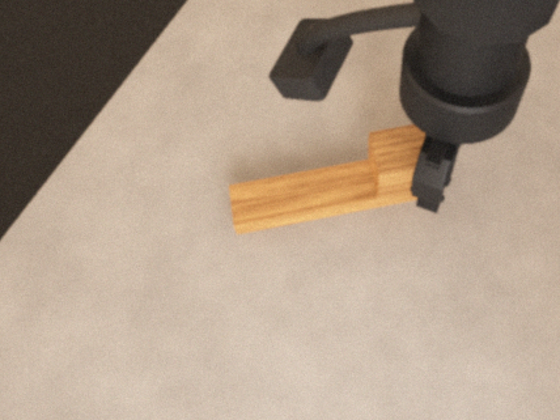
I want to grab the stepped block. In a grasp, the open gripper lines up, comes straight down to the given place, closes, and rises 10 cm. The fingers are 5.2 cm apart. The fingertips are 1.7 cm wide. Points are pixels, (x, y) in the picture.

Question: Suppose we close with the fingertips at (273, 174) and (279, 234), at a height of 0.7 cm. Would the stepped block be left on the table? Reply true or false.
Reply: false
